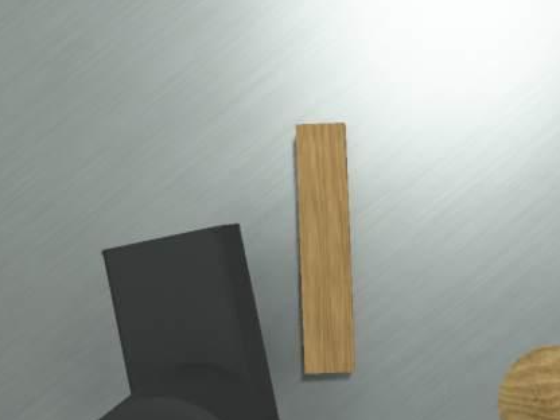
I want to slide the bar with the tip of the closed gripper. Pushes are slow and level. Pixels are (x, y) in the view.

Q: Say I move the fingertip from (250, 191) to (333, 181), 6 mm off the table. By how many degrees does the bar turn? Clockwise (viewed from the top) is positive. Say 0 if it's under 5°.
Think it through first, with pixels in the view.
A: In the view, it goes mostly right.
The center of mass is at (325, 246).
The push's line passes above the center of mass.
Pushing right, above the center of mass, turns it clockwise.
Answer: 20
